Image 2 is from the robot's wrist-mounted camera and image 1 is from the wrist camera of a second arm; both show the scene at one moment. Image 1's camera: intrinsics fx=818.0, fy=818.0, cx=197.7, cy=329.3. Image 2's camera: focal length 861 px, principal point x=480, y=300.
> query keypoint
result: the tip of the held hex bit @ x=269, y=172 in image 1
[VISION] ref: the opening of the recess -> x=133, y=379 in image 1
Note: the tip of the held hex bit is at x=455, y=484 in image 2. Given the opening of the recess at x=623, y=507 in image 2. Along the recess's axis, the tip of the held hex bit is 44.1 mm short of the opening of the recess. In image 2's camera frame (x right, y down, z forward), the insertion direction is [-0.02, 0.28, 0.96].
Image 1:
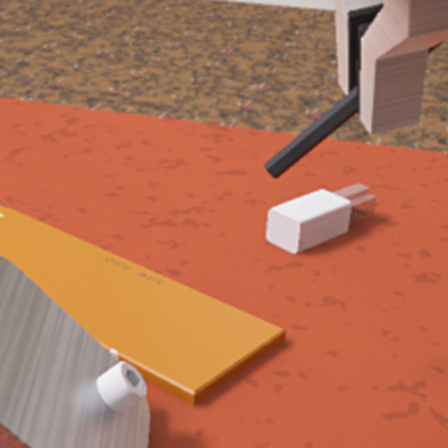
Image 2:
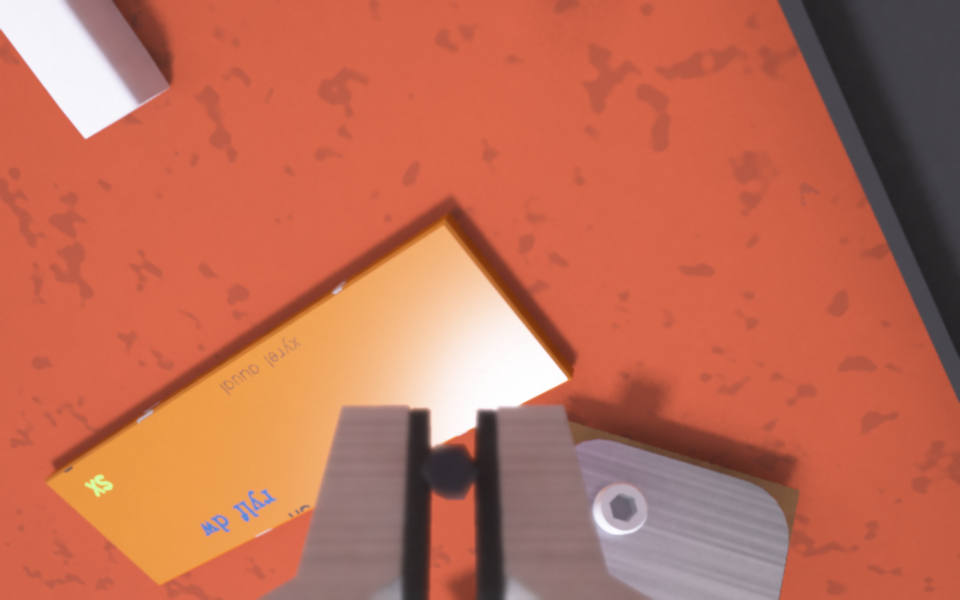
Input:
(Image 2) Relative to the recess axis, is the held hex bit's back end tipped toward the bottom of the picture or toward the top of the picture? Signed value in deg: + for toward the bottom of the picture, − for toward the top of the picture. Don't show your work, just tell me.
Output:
3
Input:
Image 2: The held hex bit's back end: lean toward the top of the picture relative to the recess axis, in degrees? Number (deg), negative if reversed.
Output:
-3
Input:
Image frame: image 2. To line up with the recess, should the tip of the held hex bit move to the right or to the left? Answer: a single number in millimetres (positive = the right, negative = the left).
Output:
29
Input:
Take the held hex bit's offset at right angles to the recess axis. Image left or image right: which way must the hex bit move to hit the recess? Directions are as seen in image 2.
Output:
Image right
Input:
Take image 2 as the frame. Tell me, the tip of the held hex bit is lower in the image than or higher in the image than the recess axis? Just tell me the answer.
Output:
Higher
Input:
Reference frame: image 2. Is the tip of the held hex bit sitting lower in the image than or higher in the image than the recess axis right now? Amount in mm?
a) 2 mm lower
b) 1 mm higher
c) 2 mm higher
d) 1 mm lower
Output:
b
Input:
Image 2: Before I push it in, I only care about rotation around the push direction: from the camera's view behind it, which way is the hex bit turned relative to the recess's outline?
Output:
Counterclockwise
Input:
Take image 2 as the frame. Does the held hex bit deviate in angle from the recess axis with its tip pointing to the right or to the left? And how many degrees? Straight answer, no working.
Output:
0°
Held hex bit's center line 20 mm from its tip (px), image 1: x=344, y=110
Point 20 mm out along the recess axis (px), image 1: x=207, y=326
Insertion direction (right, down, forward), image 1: [-0.77, 0.54, 0.34]
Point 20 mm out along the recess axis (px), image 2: x=647, y=500
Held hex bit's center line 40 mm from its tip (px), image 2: x=451, y=471
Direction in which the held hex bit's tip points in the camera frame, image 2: [-0.02, 0.23, 0.97]
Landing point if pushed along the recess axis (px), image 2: x=456, y=503
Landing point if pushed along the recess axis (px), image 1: x=118, y=286
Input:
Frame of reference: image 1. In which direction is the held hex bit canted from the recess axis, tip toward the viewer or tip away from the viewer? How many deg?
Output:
Away, 1°
